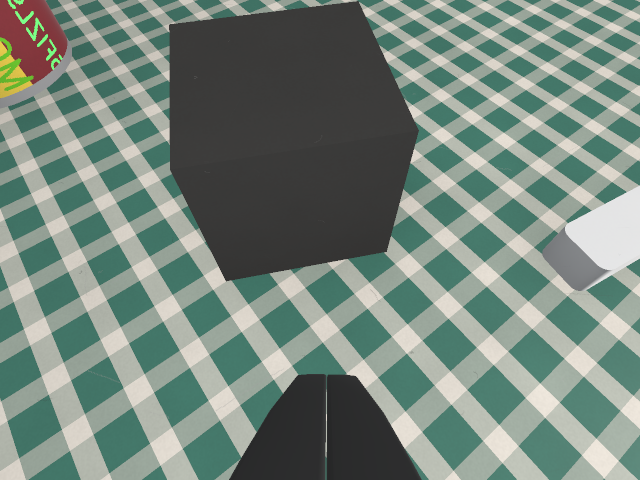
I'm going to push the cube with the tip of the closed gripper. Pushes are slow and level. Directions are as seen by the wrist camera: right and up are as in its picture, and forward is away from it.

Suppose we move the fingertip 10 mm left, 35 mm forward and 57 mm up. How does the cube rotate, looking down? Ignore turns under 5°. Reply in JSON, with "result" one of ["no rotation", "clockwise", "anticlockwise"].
{"result": "no rotation"}

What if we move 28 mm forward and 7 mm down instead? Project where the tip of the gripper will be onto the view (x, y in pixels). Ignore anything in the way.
[325, 370]
